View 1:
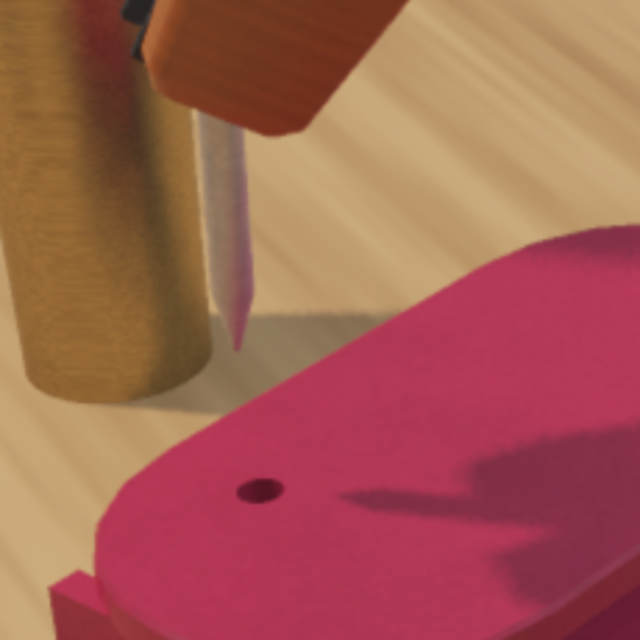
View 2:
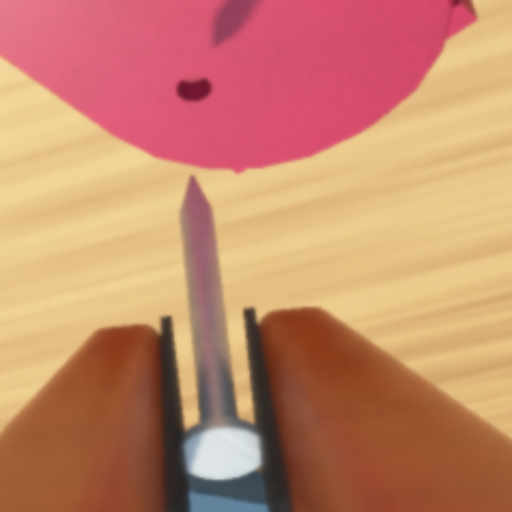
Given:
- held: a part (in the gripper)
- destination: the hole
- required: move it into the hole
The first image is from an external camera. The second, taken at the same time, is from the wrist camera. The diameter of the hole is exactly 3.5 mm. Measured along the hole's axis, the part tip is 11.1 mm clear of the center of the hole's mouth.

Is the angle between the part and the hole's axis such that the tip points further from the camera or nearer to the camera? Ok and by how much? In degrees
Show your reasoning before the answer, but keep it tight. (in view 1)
If it were straight, the part would be seen about 62° from end-on
It's seen about 61° from end-on
Its tail end leans 62 - 61 = 1° nearer to the camera, so its tip points further from the camera
Answer: 1° further
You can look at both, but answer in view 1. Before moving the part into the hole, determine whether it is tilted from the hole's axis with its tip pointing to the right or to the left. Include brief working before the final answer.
Tip at [237, 350]
10 mm back along its center line: [228, 223]
If it were straight, that would be at [222, 223]
The difference has a component of 5.9 px to the right
At about 14.49 px/mm, that's 5.9 / 14.49 = 0.4 mm
Its tail end leans asin(0.4 / 10) = 2° that way, so its tip points to the left
Answer: Left
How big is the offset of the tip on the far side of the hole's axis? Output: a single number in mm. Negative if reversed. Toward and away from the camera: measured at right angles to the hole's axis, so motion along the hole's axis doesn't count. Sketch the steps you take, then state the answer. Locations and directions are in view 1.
View 1: tip at [237, 350], hole at [260, 490]
View 2: tip at [192, 176], hole at [194, 88]
Let g be the gap along the axis, d the offset away from view 1's camera, and s the offset to the right in view 1
s ≈ -0.5 mm
In view 1 it looks 10.1 mm out along the axis: 0.86 g + 0.51 d = 10.1
In view 2 it looks -1.0 mm across the axis (right is positive): -1.0 d + 0.08 s = -1.0
Solving: g = 11.2 mm, d = 1.0 mm
Answer: 1.0
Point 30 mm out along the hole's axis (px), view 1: [215, 110]
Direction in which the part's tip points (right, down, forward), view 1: [0.03, 0.85, 0.52]
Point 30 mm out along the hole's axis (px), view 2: [219, 339]
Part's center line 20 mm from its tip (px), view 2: [211, 348]
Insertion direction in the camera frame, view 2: [-0.03, -0.70, 0.71]
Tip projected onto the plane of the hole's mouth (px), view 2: [184, 92]
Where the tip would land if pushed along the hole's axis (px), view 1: [253, 484]
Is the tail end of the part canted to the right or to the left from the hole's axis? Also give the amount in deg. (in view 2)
1° right
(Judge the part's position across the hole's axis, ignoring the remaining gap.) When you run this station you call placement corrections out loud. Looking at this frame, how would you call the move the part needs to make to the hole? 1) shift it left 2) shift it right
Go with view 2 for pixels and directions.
2
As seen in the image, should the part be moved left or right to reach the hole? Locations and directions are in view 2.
Right
